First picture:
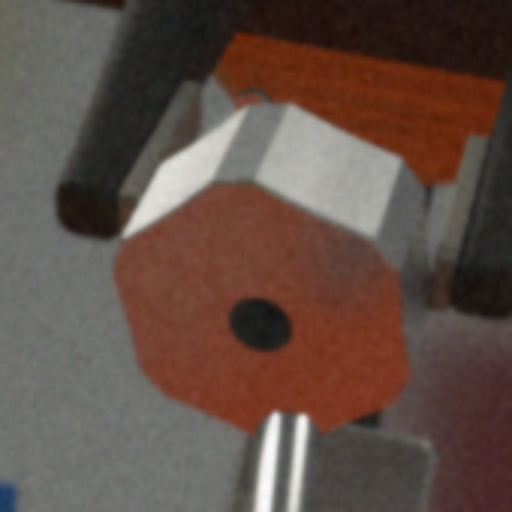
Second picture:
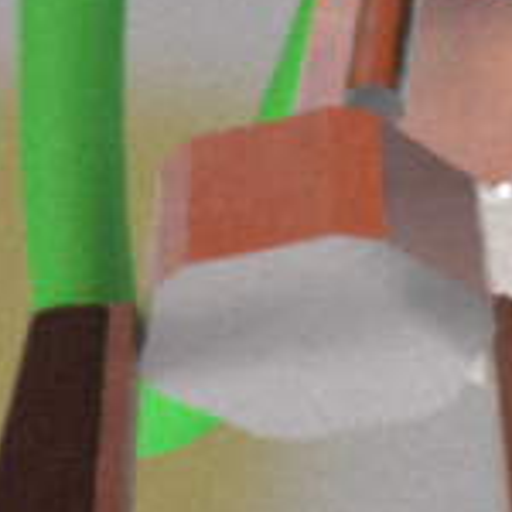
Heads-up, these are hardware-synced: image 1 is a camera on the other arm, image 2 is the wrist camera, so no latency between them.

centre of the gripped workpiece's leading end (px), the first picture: (260, 325)
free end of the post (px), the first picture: (288, 432)
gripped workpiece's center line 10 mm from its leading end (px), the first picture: (285, 263)
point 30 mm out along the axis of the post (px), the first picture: (312, 219)
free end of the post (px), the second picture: (372, 111)
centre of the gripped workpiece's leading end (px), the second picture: (312, 223)
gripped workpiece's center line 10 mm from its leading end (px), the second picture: (315, 317)
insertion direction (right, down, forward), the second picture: [0.10, -0.85, 0.51]
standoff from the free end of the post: 12.6 mm
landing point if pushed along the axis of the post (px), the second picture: (332, 112)
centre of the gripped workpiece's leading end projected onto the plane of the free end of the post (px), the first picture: (247, 422)
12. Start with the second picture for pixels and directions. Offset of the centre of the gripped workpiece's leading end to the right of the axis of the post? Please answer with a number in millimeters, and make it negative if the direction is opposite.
-3.6
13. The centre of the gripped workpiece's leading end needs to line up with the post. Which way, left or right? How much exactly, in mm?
right, 3.6 mm
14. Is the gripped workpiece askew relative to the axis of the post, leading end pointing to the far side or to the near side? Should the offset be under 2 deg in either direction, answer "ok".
far side
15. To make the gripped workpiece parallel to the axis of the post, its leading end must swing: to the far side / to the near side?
near side
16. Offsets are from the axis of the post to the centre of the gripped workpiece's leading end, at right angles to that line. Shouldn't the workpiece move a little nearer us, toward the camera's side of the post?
Yes
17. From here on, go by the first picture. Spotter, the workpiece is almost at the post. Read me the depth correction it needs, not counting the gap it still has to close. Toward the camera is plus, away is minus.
-0.6 mm
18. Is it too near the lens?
Yes
